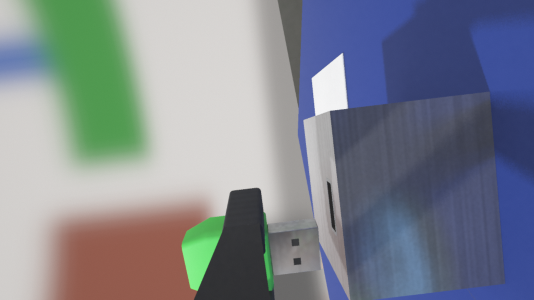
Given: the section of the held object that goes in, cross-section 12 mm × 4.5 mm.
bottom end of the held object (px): (318, 243)
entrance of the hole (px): (331, 206)
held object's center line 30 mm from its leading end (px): (197, 258)
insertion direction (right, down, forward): [0.99, -0.12, 0.00]
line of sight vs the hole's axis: 79.5 deg

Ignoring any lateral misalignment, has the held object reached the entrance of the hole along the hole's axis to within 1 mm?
no
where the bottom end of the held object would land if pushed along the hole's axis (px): (337, 241)

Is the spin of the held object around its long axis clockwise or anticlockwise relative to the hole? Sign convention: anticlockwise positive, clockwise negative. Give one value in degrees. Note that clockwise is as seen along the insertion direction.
-13.2

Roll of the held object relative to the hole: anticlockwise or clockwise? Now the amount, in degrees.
clockwise, 13.2 deg

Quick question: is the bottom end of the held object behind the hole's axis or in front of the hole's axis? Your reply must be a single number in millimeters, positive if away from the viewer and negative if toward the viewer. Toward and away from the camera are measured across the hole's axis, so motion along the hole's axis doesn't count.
0

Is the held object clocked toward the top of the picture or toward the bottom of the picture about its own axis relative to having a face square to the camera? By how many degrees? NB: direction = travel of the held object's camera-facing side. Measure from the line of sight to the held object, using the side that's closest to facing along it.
down, 34.0 deg
